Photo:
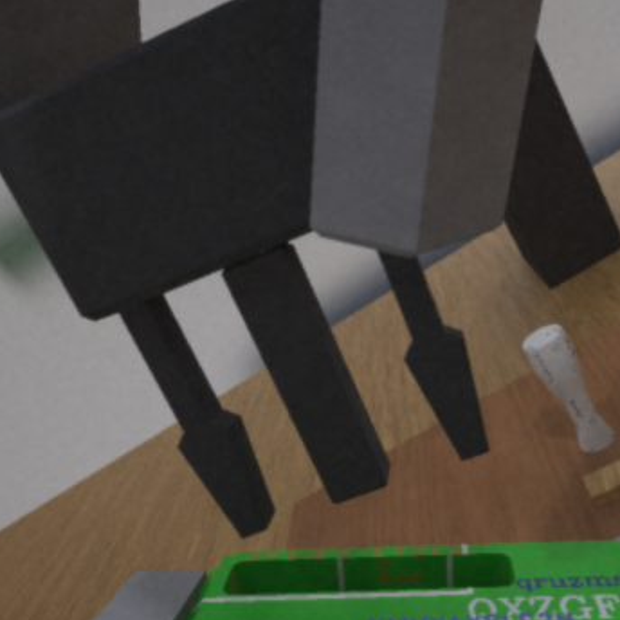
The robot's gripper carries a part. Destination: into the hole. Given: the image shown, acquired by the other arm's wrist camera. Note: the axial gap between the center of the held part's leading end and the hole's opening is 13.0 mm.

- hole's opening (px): (370, 573)
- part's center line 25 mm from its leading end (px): (275, 295)
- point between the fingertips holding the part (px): (210, 188)
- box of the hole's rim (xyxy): [220, 552, 517, 595]
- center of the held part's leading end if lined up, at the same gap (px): (363, 486)
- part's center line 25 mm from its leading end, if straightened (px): (348, 282)

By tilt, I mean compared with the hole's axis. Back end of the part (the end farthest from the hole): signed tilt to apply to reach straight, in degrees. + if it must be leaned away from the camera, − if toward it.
-7°

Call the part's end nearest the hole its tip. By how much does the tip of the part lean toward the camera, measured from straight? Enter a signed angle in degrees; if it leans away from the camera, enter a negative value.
7°

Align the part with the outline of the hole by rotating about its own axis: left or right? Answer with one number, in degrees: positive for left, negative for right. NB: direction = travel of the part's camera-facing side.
-1

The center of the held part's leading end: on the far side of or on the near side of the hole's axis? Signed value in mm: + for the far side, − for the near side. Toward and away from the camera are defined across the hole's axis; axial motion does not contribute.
0

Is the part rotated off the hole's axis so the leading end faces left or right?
right

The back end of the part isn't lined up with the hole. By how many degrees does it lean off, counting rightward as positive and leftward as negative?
-19°

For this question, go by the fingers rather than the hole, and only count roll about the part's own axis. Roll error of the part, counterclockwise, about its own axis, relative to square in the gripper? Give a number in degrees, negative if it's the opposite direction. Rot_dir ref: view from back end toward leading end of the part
+26
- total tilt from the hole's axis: 20°
